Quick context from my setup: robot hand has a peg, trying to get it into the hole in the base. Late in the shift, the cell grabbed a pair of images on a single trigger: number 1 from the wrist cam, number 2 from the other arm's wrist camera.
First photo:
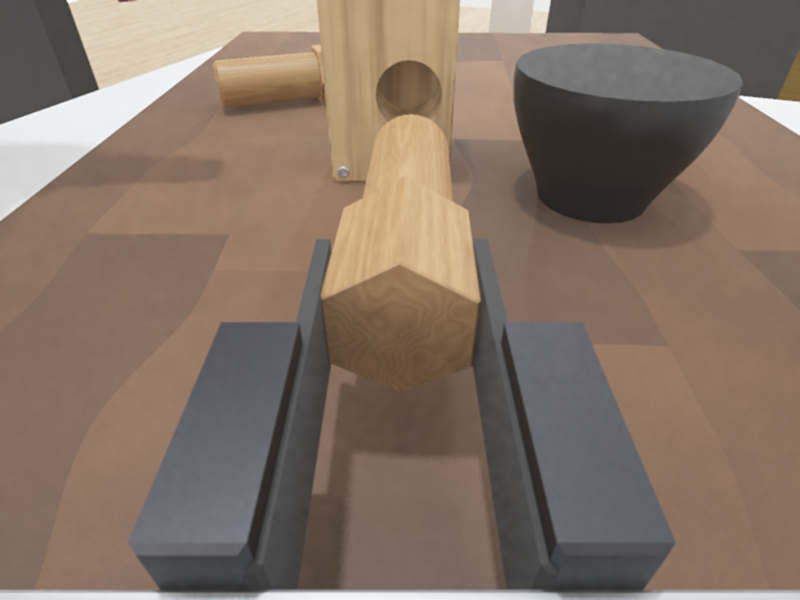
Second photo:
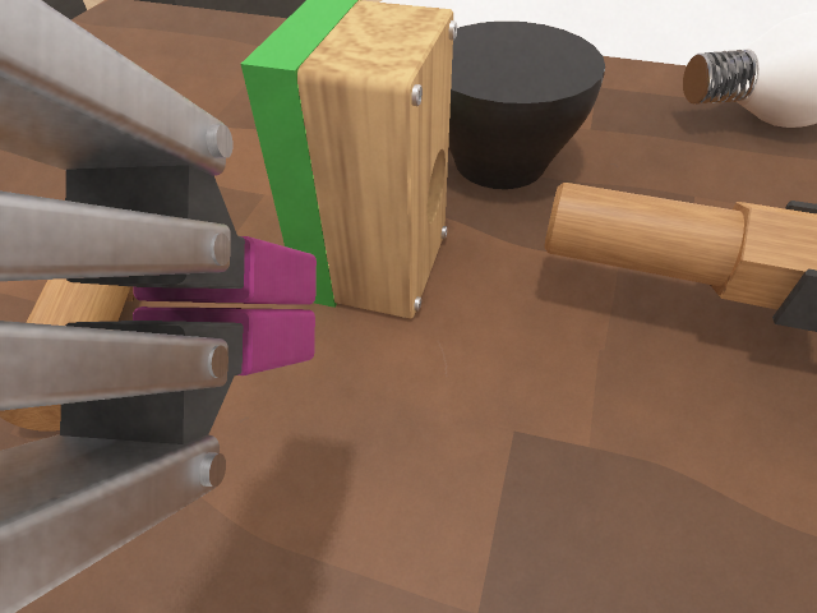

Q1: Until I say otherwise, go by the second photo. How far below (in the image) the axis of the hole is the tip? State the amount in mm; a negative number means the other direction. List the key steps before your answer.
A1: Tip at [550, 217], hole at [436, 186]
Gap along the axis ≈ 44.8 mm
Pushed straight in, it lands at [436, 198]
Its miss has a component of 11.4 px down in the image
Scale that way ≈ 2.61 px/mm
Offset = 11.4 / 2.61 = 4.4 mm
=> 4.4
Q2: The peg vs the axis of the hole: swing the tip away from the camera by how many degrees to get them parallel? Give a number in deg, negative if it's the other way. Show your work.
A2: Tip at [550, 217]
50 mm back along its center line: [691, 242]
If it were straight, that would be at [690, 240]
The difference has a component of 1.3 px toward the camera
At about 0.72 px/mm, that's 1.3 / 0.72 = 1.8 mm
Its rear end leans asin(1.8 / 50) = 2° that way, so its tip points away from the camera
=> -2
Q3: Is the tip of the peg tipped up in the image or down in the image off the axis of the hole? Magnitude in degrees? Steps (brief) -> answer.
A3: Tip at [550, 217]
50 mm back along its center line: [691, 242]
If it were straight, that would be at [690, 240]
The difference has a component of 1.8 px down in the image
At about 2.84 px/mm, that's 1.8 / 2.84 = 0.6 mm
Its rear end leans asin(0.6 / 50) = 1° that way, so its tip points up in the image
=> 1° up
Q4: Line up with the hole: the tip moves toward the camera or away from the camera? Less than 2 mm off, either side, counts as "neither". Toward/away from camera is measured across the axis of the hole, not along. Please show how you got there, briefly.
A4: The second photo: tip at [550, 217], hole at [436, 186]
The first photo: tip at [410, 150], hole at [408, 95]
Let g be the gap along the axis, d the offset away from the second photo's camera, and s the offset downward in the second photo
s ≈ 4.4 mm
In the second photo it looks 44.7 mm out along the axis: 0.98 g + 0.18 d = 44.7
In the first photo it looks 0.1 mm across the axis (right is positive): 0.76 d - 0.65 s = 0.1
Solving: g = 44.9 mm, d = 3.9 mm
=> toward
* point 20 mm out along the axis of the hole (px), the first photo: [409, 111]
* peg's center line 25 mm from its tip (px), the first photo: [409, 179]
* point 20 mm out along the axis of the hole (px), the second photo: [487, 195]
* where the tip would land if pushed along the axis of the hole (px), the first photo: [409, 109]
